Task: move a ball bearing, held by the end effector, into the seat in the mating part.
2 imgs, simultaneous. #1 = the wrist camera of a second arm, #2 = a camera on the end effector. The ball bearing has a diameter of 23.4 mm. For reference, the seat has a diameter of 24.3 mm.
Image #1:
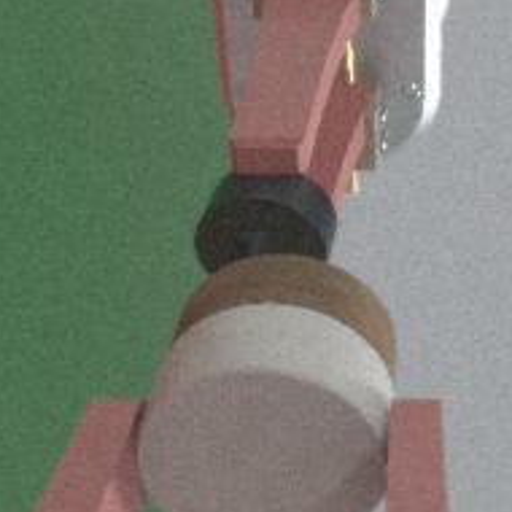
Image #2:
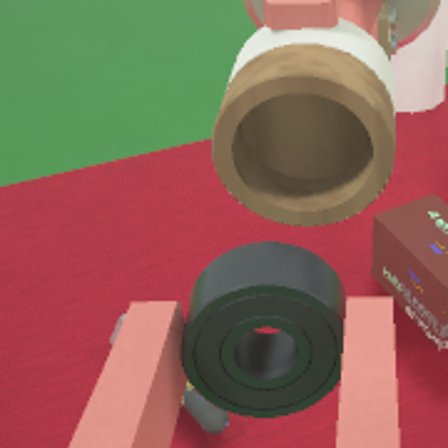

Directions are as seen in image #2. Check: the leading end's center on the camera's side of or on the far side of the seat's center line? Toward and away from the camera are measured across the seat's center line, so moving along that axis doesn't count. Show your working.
Image #2: leading end at [268, 308], seat at [302, 154]
Image #1: leading end at [260, 251], seat at [287, 343]
Let g be the gap along the axis, d the offset away from image #2's camera, and s the offset to the right in image #2
s ≈ -1.2 mm
In image #2 it looks 23.3 mm out along the axis: 0.56 g + 0.83 d + 0.01 s = 23.3
In image #1 it looks 14.4 mm out along the axis: 0.64 g - 0.33 d + 0.7 s = 14.4
Solving: g = 28.4 mm, d = 8.9 mm
Final answer: Far side
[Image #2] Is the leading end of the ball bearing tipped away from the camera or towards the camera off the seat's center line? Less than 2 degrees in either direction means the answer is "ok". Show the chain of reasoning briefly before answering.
If it were straight, the ball bearing would be seen about 43° from end-on
It's seen about 37° from end-on
Its tail end leans 43 - 37 = 6° towards the camera, so its leading end points away from the camera
Final answer: Away
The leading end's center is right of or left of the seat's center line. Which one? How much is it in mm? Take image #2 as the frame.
1.2 mm left
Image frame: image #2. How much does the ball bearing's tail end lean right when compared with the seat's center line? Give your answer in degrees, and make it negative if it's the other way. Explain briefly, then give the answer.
Leading end at [268, 308]
10 mm back along its center line: [266, 353]
If it were straight, that would be at [259, 359]
The difference has a component of 5.4 px right
At about 7.24 px/mm, that's 5.4 / 7.24 = 0.7 mm
Its tail end leans asin(0.7 / 10) = 4° that way, so its leading end points left
Final answer: +4
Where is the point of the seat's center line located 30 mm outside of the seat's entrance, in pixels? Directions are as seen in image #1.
[310, 231]
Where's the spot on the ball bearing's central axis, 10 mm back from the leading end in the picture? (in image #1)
[274, 216]
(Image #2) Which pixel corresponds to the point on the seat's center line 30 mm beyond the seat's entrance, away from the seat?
[283, 270]
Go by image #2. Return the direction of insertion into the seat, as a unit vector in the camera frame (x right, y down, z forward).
[0.00, -0.48, 0.88]
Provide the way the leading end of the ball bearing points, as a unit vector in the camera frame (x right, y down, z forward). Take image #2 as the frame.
[-0.10, -0.38, 0.92]
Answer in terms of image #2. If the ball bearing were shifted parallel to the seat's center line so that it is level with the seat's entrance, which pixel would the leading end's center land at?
[288, 195]
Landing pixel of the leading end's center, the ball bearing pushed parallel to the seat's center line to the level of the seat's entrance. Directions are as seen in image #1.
[230, 360]
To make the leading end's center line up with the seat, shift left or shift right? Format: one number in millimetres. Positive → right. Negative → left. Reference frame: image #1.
+7.5
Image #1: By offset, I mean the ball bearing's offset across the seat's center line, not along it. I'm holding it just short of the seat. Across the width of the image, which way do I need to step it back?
To the right.
